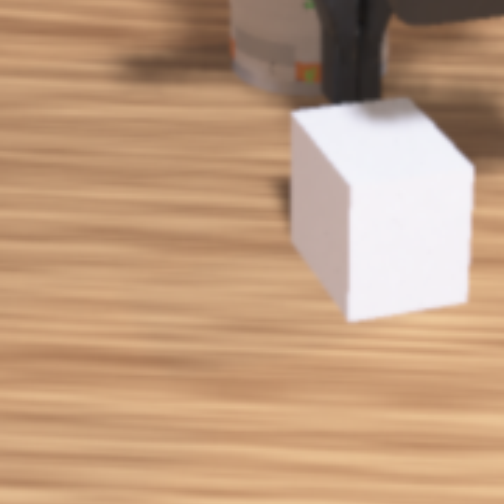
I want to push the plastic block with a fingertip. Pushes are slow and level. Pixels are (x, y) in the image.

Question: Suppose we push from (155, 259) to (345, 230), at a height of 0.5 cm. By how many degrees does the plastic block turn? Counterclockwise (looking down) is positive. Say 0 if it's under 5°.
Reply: -41
